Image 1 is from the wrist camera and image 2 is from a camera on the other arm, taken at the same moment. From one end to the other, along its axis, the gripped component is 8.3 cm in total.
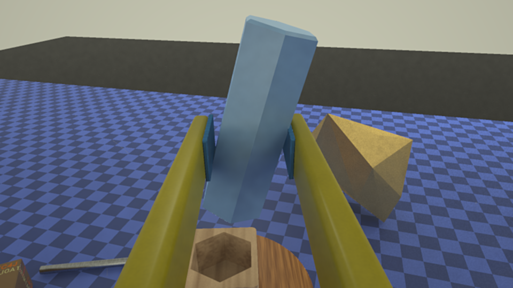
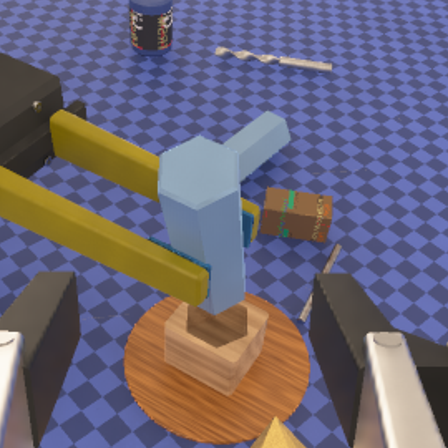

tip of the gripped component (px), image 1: (231, 204)
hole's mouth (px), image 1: (222, 254)
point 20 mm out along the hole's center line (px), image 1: (219, 224)
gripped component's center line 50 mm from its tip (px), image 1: (258, 107)
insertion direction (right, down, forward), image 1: [0.01, 0.89, 0.45]
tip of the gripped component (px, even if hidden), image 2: (215, 285)
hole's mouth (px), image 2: (217, 319)
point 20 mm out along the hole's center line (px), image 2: (220, 293)
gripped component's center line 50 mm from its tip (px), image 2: (206, 224)
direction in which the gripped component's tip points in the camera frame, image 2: [0.07, 0.41, 0.91]
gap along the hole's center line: 31.6 mm
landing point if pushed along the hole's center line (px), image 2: (211, 328)
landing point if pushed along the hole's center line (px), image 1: (233, 254)
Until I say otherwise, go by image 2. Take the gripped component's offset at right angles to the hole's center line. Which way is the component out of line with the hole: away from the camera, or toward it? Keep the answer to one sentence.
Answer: It is out of line toward the camera.
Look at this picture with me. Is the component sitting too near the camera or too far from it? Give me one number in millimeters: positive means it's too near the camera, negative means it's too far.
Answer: +5.5 mm
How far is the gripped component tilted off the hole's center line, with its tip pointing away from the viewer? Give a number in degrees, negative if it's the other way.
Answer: 14
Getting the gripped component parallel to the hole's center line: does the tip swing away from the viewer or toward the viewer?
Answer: toward
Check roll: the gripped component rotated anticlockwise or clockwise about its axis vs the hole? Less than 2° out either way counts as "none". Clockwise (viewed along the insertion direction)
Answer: none
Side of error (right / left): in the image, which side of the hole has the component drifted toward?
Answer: Left
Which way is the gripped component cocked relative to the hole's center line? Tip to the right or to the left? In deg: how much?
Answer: right, 6°
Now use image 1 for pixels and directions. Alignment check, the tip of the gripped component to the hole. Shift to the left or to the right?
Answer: left
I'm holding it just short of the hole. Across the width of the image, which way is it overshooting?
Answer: To the right.
